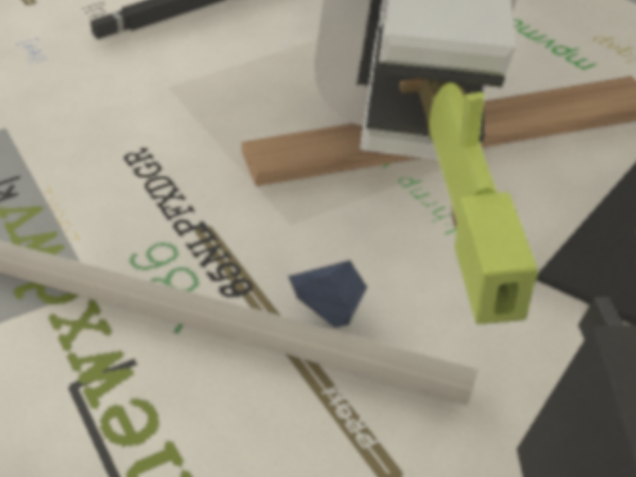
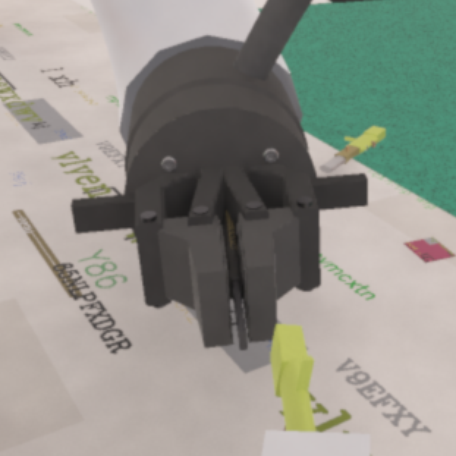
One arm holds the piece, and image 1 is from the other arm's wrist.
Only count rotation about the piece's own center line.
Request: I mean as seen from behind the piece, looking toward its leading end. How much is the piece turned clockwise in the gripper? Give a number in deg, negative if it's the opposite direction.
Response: +11

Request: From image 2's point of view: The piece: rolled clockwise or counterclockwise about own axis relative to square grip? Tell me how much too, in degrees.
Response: 11° clockwise

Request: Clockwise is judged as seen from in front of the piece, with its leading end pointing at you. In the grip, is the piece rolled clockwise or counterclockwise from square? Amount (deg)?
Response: 11° counterclockwise
